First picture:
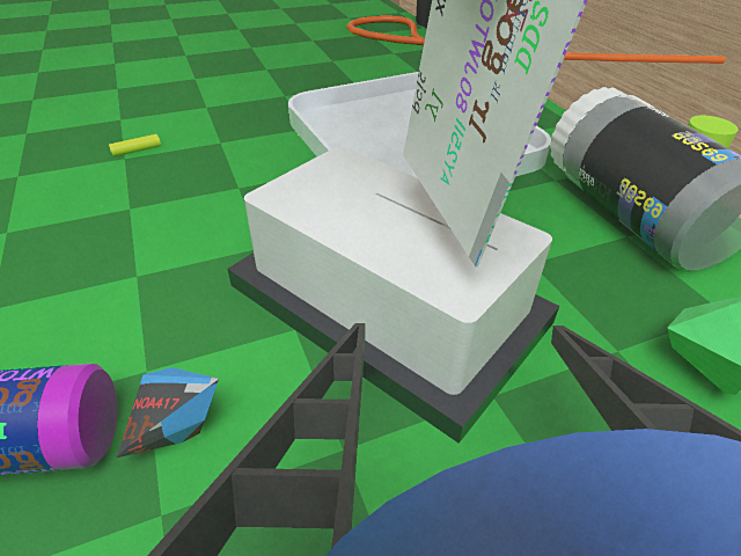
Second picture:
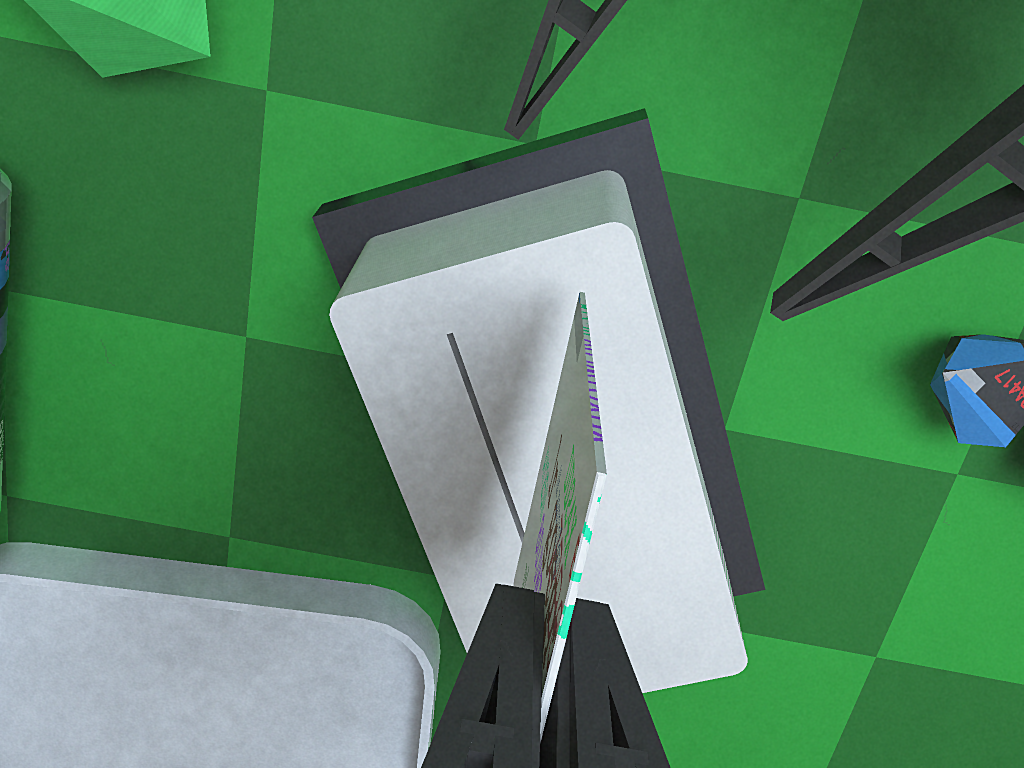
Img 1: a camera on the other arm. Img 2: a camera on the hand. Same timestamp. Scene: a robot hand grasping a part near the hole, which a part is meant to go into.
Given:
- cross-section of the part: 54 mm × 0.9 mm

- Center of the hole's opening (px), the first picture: (432, 219)
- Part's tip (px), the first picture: (437, 206)
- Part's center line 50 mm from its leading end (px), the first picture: (478, 58)
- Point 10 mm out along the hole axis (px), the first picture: (435, 196)
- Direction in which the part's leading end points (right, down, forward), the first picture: [-0.11, 0.63, 0.77]
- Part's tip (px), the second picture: (548, 441)
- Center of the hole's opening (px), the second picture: (494, 456)
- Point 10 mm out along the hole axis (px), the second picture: (490, 483)
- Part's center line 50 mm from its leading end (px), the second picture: (543, 568)
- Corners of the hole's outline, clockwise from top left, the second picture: (448, 339), (454, 337), (535, 562), (529, 563)
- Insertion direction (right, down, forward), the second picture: [0.05, -0.44, 0.90]
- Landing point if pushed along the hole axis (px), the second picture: (549, 396)
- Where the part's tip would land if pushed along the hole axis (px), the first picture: (432, 248)
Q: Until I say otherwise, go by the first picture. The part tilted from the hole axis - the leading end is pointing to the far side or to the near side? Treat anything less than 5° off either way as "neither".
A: Far side
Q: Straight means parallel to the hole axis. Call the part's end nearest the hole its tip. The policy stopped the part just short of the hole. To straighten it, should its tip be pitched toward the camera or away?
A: Its tip should be pitched toward the camera.
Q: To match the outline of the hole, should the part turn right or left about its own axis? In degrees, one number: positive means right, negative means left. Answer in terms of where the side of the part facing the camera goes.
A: 28
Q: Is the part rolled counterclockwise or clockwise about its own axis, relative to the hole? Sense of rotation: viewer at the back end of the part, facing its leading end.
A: Clockwise
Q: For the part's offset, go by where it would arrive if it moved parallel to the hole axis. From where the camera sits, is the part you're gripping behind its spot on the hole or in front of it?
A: In front
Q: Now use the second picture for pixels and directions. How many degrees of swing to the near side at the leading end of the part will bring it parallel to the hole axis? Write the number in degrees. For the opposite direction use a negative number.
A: 10
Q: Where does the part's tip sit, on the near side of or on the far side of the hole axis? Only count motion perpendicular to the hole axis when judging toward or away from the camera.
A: Near side
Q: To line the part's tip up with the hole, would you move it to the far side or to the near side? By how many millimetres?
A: Far side, 14 mm
